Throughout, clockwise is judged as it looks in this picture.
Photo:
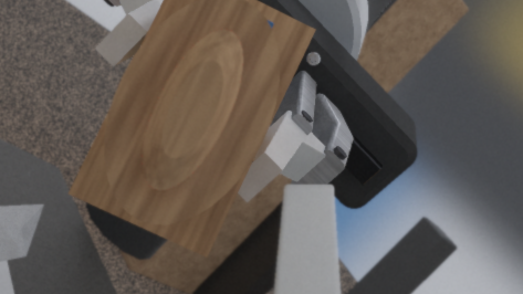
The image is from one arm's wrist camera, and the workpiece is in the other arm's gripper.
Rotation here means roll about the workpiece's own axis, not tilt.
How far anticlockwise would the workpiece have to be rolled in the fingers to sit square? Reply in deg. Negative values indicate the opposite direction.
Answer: -20
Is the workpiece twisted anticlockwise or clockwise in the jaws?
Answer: anticlockwise
